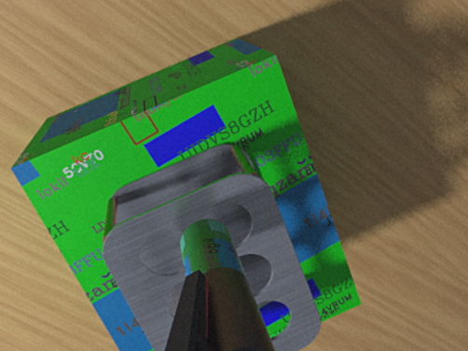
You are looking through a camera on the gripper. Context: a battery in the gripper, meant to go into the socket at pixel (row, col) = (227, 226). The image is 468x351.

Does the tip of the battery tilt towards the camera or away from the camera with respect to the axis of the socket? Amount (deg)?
0°
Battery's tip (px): (205, 241)
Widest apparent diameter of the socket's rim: 53 px
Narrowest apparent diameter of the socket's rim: 47 px
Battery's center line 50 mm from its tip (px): (229, 327)
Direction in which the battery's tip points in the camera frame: [-0.15, -0.28, 0.95]
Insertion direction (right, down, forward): [-0.15, -0.28, 0.95]
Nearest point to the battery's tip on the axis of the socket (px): (231, 238)
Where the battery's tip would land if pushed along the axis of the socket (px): (202, 230)
